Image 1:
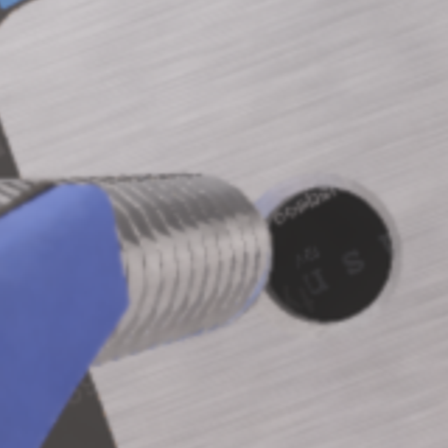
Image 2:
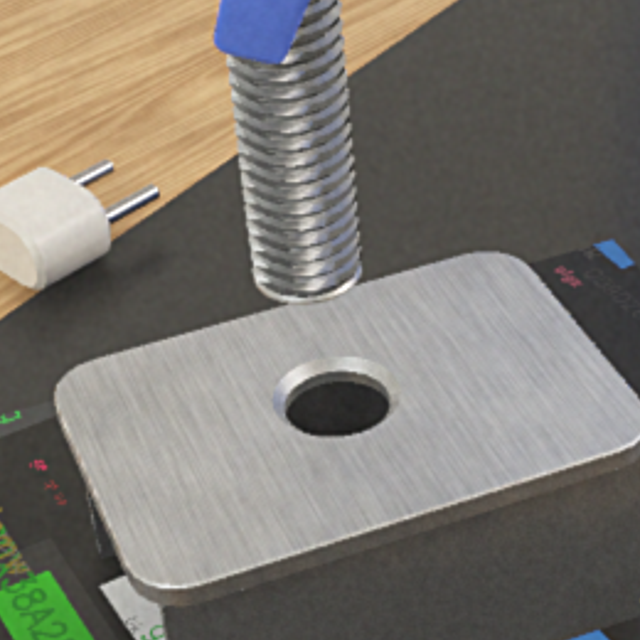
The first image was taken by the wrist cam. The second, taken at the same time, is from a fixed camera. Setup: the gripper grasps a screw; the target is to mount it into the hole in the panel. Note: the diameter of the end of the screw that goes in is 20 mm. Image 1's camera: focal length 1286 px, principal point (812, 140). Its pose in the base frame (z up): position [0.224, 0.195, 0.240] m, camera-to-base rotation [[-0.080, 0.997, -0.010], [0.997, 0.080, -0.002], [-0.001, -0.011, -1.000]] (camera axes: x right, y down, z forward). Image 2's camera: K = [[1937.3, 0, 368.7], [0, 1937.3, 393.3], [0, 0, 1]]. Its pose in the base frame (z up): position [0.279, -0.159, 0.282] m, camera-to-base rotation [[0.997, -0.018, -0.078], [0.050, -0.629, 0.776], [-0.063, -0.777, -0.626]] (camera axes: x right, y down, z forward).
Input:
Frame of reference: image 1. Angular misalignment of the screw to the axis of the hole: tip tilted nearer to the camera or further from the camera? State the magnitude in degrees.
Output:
0°
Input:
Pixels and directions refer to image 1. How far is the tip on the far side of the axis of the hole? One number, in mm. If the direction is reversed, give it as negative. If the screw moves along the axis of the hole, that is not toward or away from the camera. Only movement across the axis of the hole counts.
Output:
2.7
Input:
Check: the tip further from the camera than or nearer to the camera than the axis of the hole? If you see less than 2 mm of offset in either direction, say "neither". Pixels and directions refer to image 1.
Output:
Further
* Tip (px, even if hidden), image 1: (194, 252)
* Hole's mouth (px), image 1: (318, 256)
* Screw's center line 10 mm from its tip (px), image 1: (152, 259)
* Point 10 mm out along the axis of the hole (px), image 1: (290, 262)
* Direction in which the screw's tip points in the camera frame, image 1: [0.00, 0.01, 1.00]
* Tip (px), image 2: (308, 274)
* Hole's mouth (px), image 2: (336, 395)
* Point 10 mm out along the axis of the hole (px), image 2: (332, 354)
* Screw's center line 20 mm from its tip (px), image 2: (298, 179)
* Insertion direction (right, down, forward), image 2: [0.06, 0.78, 0.63]
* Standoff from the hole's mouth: 30.7 mm
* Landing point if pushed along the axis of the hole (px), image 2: (321, 407)
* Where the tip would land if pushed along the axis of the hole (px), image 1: (296, 236)
